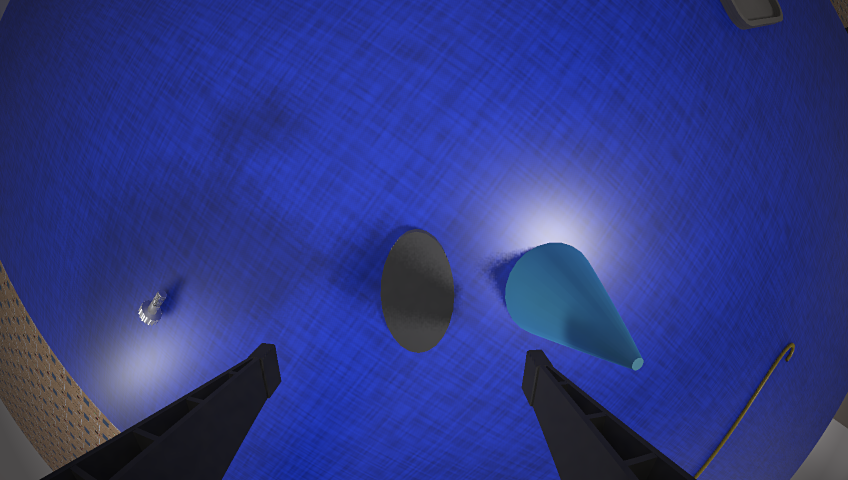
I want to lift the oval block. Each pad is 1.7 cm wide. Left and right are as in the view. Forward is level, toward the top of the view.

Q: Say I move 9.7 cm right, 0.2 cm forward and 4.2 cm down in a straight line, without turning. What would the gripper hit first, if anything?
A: The plastic cone
